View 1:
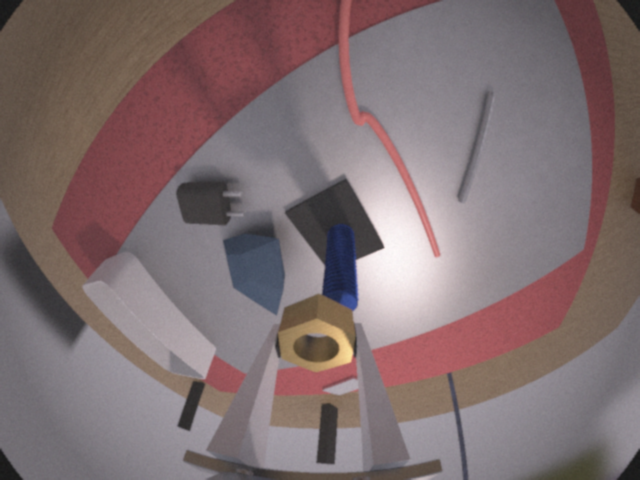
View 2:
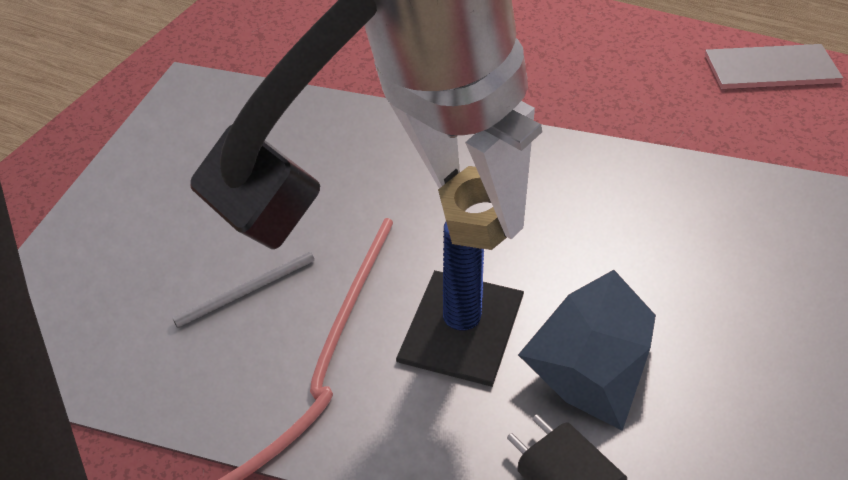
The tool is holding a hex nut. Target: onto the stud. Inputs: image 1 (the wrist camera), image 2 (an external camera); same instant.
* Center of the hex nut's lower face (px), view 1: [317, 322]
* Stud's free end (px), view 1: [339, 304]
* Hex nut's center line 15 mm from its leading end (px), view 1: [316, 341]
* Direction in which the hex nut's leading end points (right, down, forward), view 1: [0.03, -0.40, 0.92]
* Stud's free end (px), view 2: [464, 226]
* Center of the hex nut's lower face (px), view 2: [482, 219]
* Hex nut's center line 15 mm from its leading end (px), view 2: [478, 201]
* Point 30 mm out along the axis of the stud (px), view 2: [465, 186]
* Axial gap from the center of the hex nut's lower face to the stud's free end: 13 mm
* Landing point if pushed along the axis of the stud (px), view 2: [482, 237]
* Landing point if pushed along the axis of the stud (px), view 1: [319, 305]
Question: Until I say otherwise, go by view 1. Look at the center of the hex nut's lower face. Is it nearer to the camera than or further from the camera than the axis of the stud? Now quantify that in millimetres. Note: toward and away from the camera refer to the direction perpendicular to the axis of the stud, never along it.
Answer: 2 mm further
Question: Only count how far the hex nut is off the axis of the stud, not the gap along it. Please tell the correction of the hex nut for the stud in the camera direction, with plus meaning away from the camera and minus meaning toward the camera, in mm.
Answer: -2 mm
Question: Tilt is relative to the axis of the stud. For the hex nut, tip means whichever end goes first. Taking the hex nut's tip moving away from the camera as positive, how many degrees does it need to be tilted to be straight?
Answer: -11°
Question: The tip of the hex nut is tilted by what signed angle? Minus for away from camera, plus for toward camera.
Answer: -11°
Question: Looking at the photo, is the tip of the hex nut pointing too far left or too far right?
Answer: It's pointing too far left.
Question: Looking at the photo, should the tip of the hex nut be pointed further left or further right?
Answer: It should be pointed further right.
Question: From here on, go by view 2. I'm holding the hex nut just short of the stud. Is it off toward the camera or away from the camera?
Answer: It's off toward the camera.
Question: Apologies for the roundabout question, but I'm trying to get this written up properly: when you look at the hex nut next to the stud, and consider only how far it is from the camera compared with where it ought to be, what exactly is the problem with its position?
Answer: It's too close to the camera
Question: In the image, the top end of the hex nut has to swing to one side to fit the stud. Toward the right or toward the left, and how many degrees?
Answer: Toward the right, 10°
